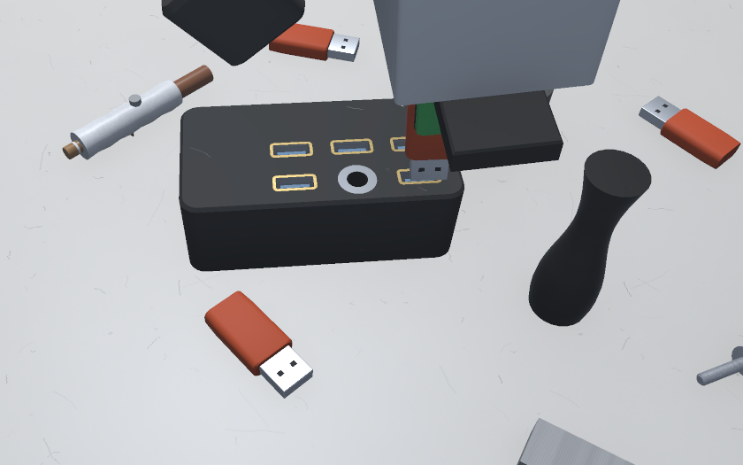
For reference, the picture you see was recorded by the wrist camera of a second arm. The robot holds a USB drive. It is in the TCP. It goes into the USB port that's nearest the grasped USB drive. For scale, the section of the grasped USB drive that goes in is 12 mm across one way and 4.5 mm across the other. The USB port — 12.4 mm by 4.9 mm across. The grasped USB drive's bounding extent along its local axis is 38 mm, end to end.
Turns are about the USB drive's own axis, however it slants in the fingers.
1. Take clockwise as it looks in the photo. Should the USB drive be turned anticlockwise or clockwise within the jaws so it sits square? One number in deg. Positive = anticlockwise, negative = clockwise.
5.3

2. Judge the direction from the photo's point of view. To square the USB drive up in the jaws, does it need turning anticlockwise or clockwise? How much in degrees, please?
Anticlockwise, 5.3°
